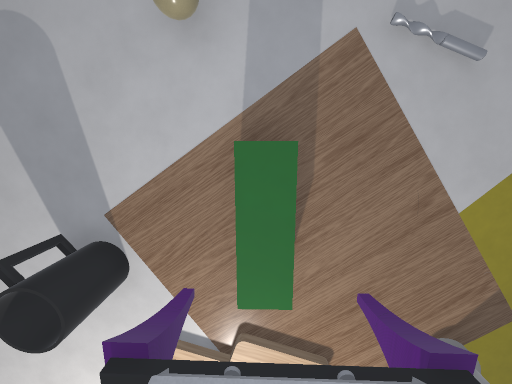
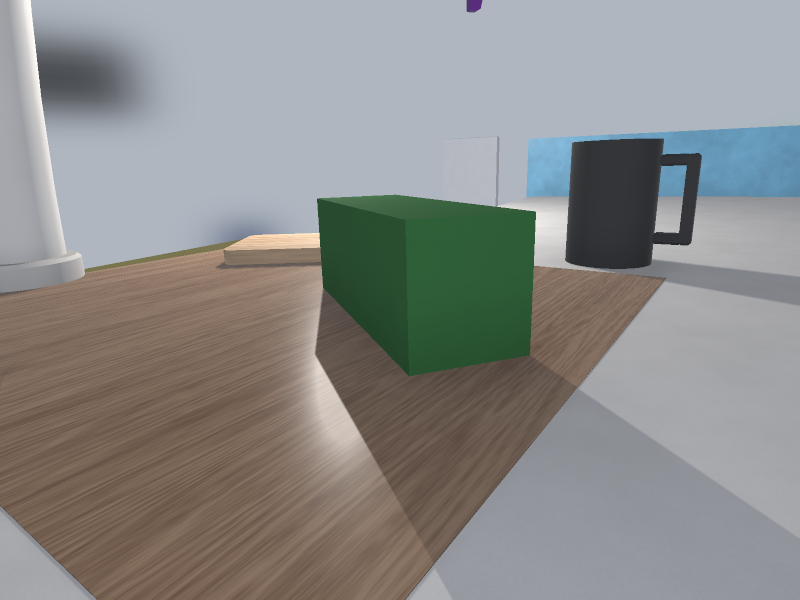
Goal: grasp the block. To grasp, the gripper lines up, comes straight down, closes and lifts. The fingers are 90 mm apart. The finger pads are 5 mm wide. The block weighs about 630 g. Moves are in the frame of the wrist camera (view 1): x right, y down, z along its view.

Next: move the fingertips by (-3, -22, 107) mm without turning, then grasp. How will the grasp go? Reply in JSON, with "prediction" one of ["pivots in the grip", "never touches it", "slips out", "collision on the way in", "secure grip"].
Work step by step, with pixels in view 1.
Open fingertips: (220, 224) and (306, 226)
Their height above the table: 57 mm
Way in: clear.
The fingers overlap it by 9 mm from their tips.
Width at the pads: 60 mm
Once gripped, the pads press on it head-on.
Weight: about 630 g
Center of mass: (264, 221), 4 mm horizontally from the middle of where it's gripped
The pads can hold that.
Answer: {"prediction": "secure grip"}

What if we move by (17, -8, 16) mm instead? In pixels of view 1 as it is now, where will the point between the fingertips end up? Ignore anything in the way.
(299, 270)

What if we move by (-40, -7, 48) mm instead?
(218, 256)
